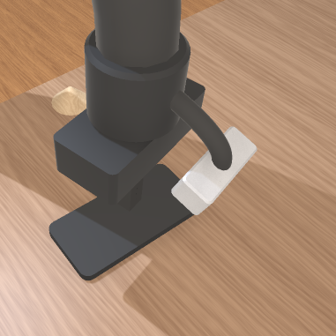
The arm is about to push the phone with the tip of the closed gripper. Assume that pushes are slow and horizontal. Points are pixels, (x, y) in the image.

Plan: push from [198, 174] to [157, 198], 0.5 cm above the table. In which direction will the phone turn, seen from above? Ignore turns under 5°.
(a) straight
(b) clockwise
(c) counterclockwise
a
